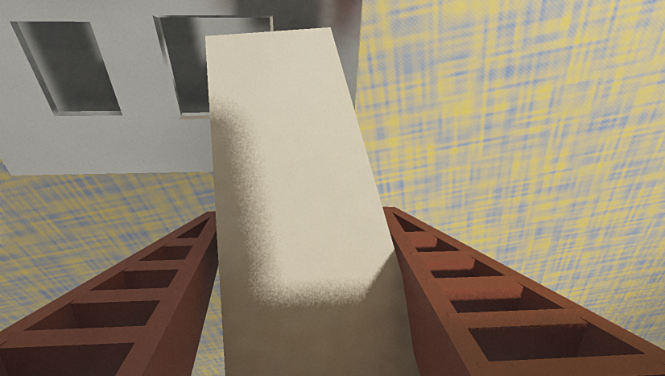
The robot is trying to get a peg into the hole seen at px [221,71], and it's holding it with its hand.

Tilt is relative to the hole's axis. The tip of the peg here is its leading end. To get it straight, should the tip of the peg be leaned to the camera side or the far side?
Lean it 16.1° to the far side.

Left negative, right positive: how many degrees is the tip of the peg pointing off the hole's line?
-13.0°

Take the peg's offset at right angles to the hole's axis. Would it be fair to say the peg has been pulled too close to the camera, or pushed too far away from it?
pulled

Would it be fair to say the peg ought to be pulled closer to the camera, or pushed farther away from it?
pushed

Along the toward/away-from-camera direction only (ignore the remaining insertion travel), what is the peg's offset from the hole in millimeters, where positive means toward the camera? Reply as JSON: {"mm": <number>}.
{"mm": 11.9}

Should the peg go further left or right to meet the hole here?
left

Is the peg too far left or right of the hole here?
right
